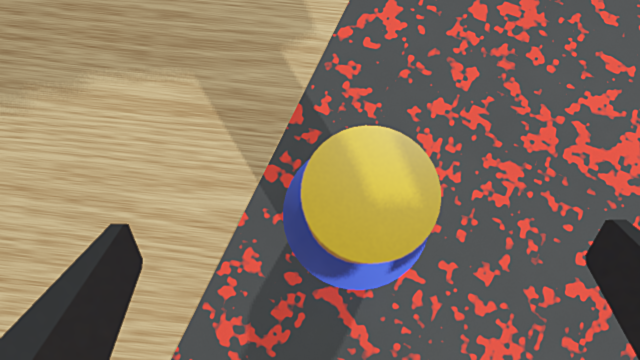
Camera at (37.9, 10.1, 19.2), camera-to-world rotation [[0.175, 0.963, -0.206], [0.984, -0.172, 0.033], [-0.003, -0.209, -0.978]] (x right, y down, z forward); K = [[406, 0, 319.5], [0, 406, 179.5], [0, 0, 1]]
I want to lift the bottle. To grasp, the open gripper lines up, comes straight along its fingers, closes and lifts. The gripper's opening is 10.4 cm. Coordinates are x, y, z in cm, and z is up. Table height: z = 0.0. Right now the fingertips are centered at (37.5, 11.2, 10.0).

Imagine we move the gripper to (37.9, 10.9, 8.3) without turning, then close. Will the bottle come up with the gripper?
No

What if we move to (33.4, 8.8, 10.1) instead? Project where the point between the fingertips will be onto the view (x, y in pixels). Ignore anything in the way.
(234, 87)

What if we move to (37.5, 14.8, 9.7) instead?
(515, 213)

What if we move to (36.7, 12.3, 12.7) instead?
(439, 168)
